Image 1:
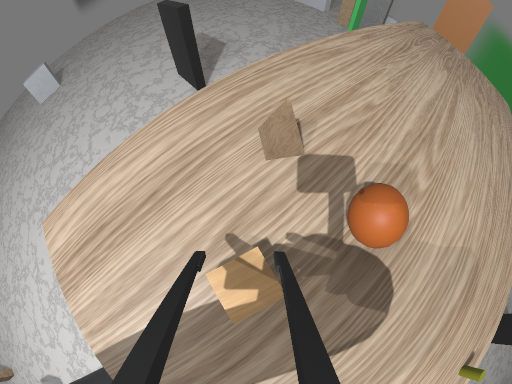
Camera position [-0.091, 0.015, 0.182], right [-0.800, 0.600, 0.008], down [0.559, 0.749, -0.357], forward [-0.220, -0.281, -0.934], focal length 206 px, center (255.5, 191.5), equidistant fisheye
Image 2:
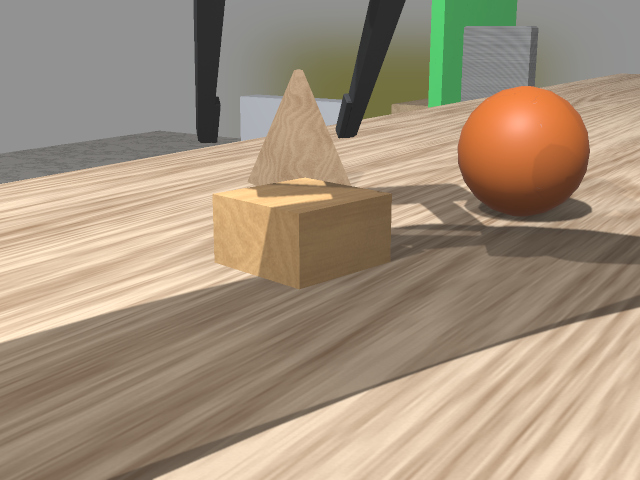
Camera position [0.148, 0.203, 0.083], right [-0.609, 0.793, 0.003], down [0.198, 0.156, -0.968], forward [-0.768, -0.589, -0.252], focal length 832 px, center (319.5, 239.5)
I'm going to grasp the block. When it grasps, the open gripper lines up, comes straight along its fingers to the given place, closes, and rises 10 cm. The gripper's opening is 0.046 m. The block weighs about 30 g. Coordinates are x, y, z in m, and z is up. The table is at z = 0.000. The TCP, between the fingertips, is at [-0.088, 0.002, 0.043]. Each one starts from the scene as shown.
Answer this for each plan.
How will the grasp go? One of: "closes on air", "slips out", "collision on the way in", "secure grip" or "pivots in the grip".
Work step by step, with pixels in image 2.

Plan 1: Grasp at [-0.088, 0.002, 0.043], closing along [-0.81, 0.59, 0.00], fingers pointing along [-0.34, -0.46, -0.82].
Open fingertips: [216, 138] and [336, 134]
Their height above the table: 0.043 m
Way in: clear.
Between the pads: nothing. They close 0.028 m to the side of it.
Answer: closes on air

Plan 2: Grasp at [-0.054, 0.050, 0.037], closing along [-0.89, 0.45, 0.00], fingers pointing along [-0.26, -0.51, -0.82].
Open fingertips: [255, 183] and [389, 172]
Their height above the table: 0.037 m
Way in: clear.
Between the pads: nothing. They close 0.014 m short of it.
Answer: closes on air
